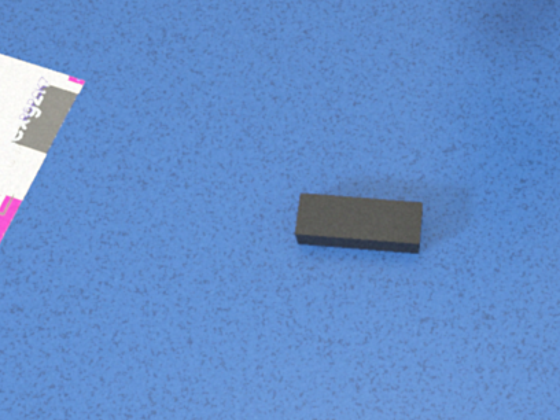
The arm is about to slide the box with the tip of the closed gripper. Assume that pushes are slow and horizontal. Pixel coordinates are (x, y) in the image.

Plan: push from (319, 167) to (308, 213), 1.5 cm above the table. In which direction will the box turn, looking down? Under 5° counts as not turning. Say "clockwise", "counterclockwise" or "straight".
counterclockwise
